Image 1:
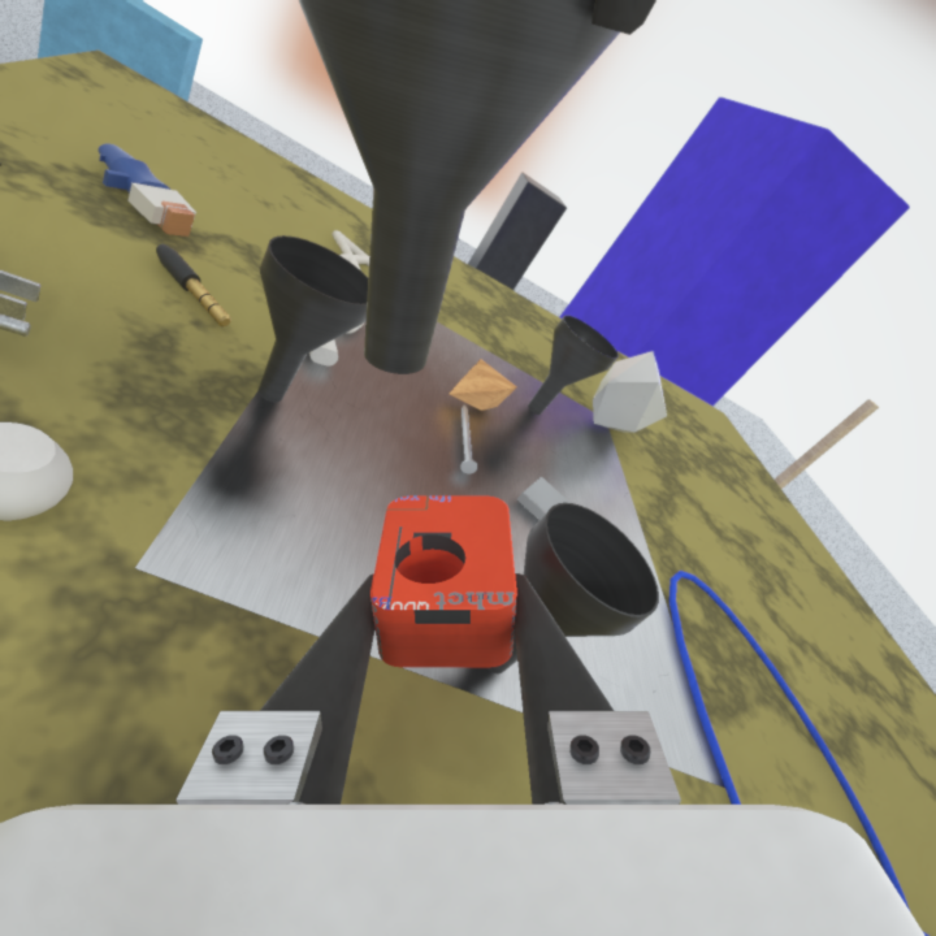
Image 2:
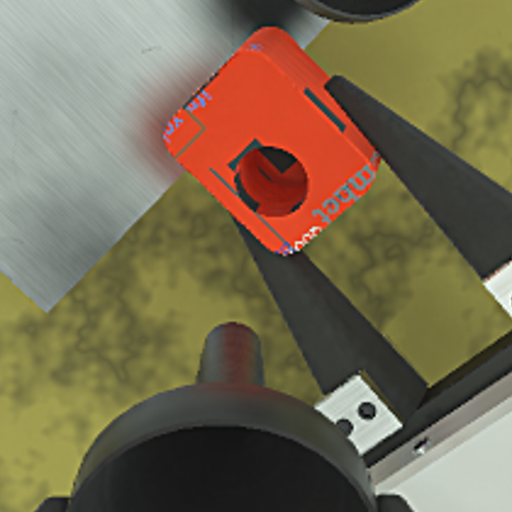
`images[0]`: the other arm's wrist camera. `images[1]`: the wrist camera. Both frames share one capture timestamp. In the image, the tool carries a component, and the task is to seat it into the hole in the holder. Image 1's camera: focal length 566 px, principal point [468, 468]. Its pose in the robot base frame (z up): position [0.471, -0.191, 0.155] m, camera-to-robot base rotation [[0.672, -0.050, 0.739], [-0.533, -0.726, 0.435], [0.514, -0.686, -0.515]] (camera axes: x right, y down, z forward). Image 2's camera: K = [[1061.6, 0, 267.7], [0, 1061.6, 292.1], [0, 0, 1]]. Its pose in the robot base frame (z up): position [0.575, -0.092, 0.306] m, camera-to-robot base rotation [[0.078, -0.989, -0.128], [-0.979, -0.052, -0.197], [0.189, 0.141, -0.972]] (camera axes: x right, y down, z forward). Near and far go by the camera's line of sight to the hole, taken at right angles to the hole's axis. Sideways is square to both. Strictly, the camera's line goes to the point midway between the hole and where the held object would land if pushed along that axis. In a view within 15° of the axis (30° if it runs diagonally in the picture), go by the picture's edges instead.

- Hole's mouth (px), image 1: [430, 558]
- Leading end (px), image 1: [395, 357]
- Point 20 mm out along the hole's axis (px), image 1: [427, 493]
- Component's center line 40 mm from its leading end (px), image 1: [436, 95]
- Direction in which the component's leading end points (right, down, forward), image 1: [-0.22, 0.75, 0.63]
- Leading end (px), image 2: [232, 348]
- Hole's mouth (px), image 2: [271, 182]
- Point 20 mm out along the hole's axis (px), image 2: [250, 217]
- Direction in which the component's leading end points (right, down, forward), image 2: [-0.01, -0.40, 0.91]
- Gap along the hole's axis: 57.9 mm
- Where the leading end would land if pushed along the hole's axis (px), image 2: [294, 223]
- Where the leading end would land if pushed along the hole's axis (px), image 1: [412, 590]
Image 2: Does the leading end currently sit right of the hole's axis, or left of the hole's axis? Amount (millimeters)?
Right, 9.4 mm
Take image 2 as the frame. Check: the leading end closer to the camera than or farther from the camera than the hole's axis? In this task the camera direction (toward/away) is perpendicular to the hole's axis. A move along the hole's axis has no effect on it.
Farther
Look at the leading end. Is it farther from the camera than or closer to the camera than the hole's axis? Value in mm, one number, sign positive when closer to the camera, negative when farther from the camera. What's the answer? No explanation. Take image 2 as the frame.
-6.7
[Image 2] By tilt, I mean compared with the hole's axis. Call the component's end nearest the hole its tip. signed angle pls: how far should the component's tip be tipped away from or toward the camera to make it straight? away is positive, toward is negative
-10°
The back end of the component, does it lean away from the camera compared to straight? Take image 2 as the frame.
No
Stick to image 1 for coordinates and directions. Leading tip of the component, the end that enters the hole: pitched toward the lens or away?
Away
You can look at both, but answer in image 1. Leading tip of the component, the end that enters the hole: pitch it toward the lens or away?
Toward the lens
